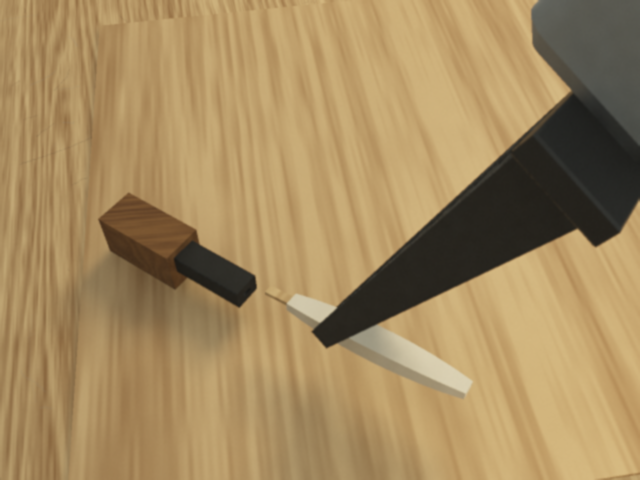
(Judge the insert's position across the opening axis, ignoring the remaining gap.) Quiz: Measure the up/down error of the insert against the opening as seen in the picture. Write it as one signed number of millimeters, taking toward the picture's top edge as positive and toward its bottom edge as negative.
+3.9 mm
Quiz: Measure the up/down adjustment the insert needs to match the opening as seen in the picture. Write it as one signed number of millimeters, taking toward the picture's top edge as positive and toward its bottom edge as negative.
-3.9 mm
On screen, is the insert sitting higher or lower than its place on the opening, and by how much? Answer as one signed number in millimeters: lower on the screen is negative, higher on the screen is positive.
+3.9 mm
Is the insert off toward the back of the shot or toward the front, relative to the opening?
Toward the front
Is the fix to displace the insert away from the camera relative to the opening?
Yes
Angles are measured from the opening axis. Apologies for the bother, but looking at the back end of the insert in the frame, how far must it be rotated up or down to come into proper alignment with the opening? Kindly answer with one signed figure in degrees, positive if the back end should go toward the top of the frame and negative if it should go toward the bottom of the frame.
-2.5°
